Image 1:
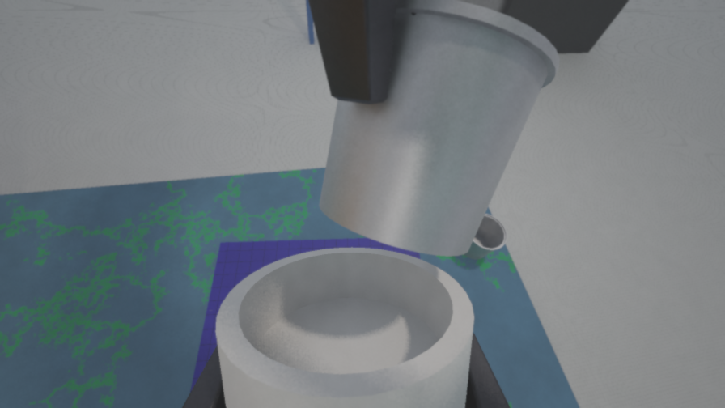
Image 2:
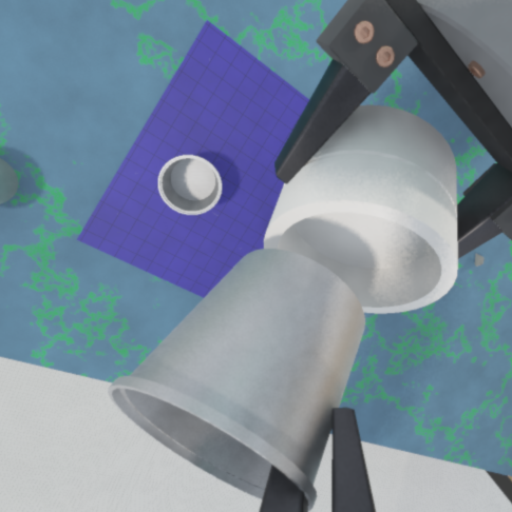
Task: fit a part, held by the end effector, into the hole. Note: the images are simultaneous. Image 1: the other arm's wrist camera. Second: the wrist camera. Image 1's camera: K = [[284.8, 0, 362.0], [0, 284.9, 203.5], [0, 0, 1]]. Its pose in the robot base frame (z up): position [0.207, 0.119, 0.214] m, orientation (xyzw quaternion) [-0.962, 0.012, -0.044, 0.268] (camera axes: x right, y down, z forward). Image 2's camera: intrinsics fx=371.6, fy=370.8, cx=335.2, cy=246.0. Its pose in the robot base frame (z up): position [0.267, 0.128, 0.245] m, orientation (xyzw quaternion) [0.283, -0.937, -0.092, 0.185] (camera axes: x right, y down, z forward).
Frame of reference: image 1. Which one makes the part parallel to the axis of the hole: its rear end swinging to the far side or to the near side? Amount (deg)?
near side, 2°
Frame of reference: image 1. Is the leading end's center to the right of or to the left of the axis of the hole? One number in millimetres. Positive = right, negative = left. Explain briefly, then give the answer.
Leading end at [392, 221], hole at [347, 292]
Gap along the axis ≈ 16.7 mm
Pushed straight in, it lands at [391, 276]
Its miss has a component of 43.5 px right
Scale that way ≈ 3.59 px/mm
Offset = 43.5 / 3.59 = 12.1 mm
Answer: 12.1
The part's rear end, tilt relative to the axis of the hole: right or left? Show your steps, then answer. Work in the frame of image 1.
Leading end at [392, 221]
30 mm back along its center line: [425, 113]
If it were straight, that would be at [395, 109]
The difference has a component of 30.3 px right
At about 3.89 px/mm, that's 30.3 / 3.89 = 7.8 mm
Its rear end leans asin(7.8 / 30) = 15° that way, so its leading end points left
Answer: right
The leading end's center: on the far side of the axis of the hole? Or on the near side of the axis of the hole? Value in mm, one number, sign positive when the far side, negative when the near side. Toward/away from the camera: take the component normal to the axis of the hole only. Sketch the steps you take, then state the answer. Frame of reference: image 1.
Image 1: leading end at [392, 221], hole at [347, 292]
Image 2: leading end at [298, 302], hole at [356, 267]
Let g be the gap along the axis, d the offset away from image 1's camera, and s the offset to the right in image 1
s ≈ 12.1 mm
In image 1 it looks 18.6 mm out along the axis: 0.86 g + 0.51 d - 0.05 s = 18.6
In image 2 it looks -15.3 mm across the axis (right is positive): -0.67 d - 0.74 s = -15.3
Solving: g = 16.7 mm, d = 9.5 mm
Answer: 9.5
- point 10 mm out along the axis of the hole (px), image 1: [347, 257]
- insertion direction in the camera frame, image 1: [0.00, 0.97, 0.23]
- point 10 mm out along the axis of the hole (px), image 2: [352, 294]
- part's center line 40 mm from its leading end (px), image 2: [220, 432]
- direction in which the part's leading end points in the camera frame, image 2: [0.38, -0.64, 0.67]
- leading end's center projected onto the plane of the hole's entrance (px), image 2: [310, 257]
